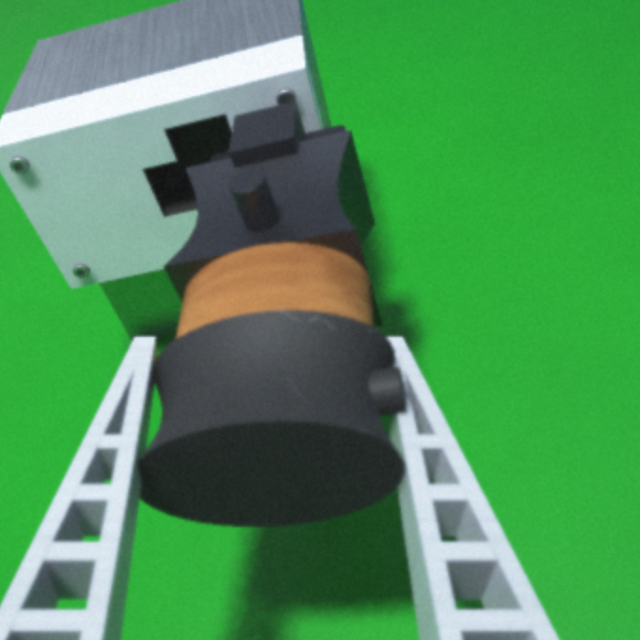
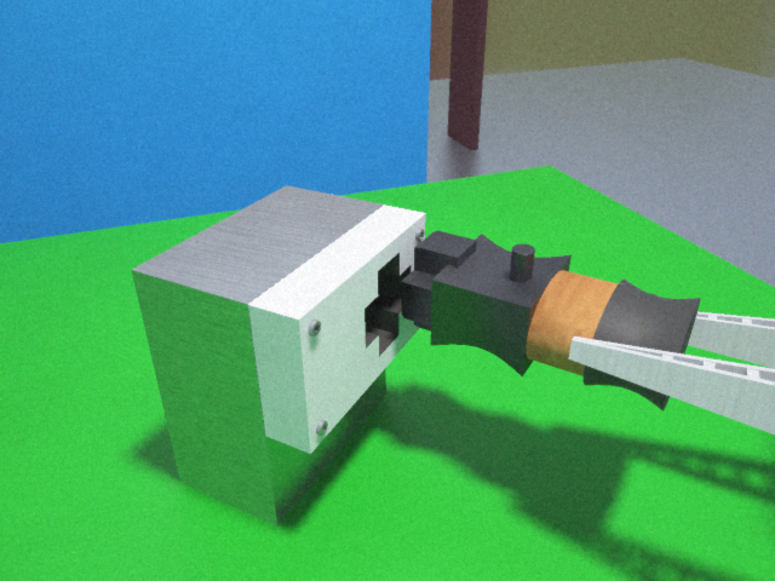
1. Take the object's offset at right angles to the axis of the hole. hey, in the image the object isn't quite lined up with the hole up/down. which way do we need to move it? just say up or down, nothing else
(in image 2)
down
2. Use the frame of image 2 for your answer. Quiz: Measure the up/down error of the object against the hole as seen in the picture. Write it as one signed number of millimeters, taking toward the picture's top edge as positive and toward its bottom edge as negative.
+11.2 mm
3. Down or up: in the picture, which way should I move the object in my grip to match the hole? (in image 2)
down
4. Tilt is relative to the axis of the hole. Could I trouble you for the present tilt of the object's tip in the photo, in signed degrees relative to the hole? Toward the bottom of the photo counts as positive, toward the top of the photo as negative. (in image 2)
-2°
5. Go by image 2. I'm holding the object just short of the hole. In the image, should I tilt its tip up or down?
Down
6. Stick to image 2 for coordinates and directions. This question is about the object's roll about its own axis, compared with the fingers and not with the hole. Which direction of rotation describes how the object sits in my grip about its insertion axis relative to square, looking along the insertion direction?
Counterclockwise
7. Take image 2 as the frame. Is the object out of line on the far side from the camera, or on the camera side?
On the far side from the camera, 13.2 mm.
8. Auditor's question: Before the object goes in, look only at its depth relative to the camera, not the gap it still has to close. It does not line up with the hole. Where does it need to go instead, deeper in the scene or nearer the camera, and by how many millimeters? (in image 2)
Nearer the camera, 13.2 mm
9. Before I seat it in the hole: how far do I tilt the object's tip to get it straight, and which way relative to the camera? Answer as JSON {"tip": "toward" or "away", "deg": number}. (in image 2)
{"tip": "toward", "deg": 3}
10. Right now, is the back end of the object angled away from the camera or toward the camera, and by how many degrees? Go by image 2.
Toward the camera, 3 degrees
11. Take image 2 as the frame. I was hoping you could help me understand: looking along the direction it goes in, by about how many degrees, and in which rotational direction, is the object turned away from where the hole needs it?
2° counterclockwise
